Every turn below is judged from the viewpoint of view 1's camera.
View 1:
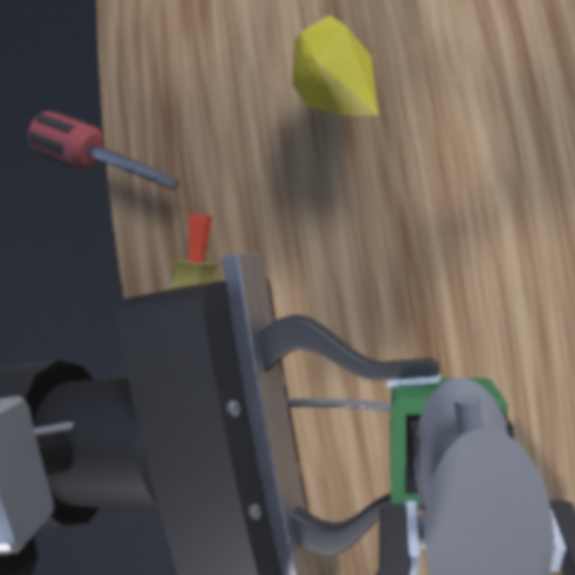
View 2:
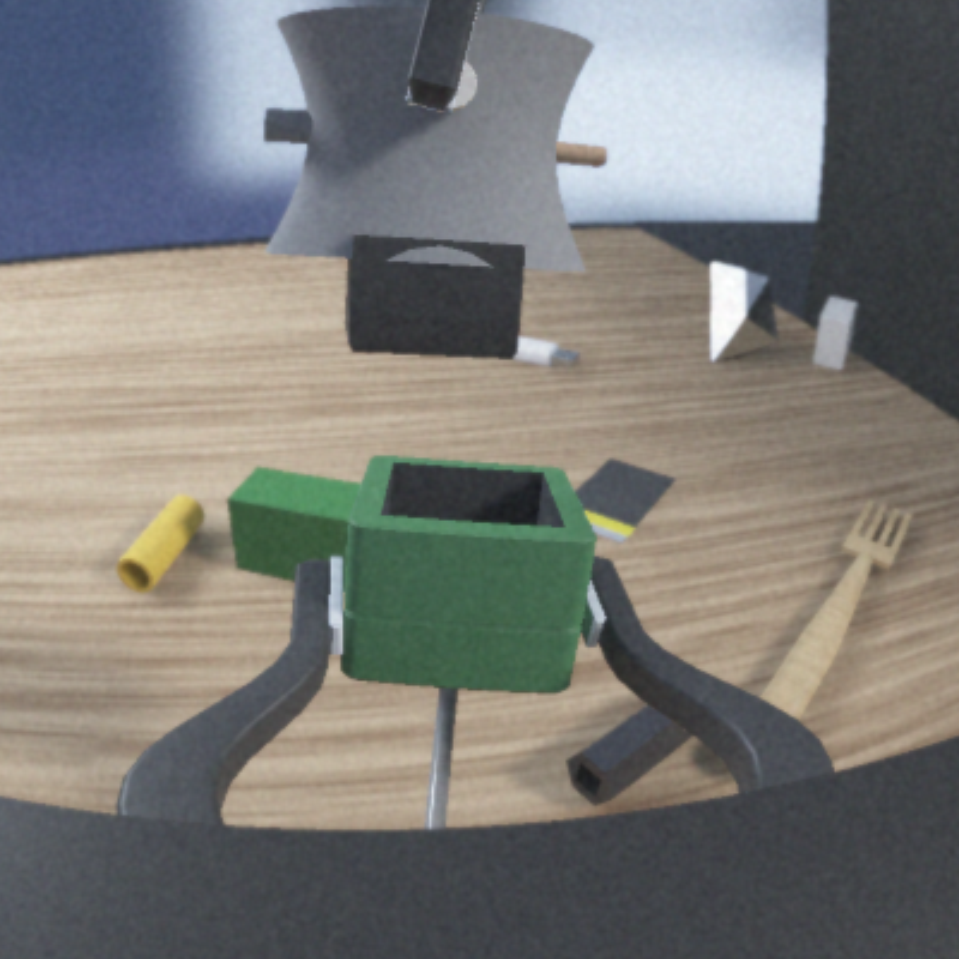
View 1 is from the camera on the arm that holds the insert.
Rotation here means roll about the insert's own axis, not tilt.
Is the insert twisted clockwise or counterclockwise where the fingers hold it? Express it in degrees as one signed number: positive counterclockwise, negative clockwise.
9
